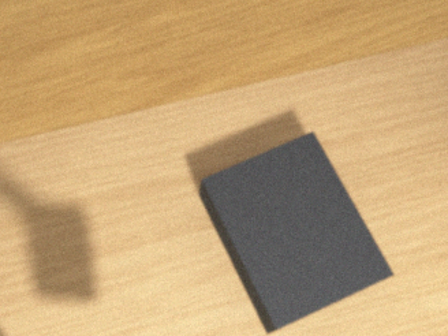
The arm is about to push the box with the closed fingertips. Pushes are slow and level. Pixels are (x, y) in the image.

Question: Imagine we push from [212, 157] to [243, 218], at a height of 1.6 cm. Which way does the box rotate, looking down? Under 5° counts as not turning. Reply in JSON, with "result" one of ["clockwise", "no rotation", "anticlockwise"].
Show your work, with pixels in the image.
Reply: In the image, it goes mostly down.
The center of mass is at [290, 232].
The push's line passes left of the center of mass.
Pushing down, left of the center of mass, turns it counterclockwise.
Answer: {"result": "anticlockwise"}
